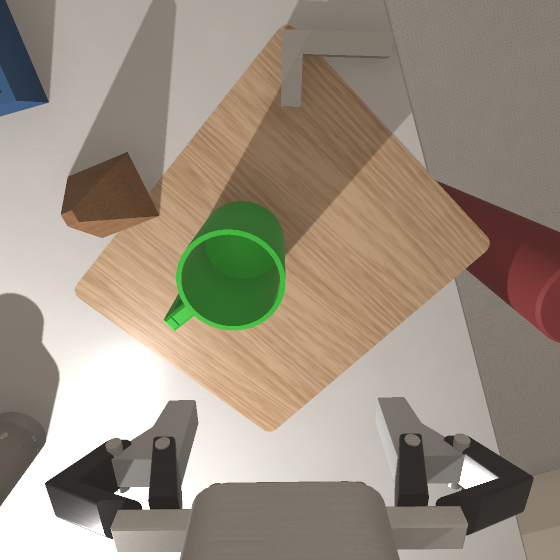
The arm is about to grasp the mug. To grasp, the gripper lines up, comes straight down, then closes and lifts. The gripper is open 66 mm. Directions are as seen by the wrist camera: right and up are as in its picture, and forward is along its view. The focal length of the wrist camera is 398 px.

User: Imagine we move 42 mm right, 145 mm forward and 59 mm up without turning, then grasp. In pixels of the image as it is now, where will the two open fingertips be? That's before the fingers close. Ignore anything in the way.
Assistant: (295, 266) and (386, 265)

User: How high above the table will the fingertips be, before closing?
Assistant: 67 mm

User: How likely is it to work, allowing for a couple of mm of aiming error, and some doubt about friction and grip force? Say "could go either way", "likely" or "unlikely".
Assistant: unlikely
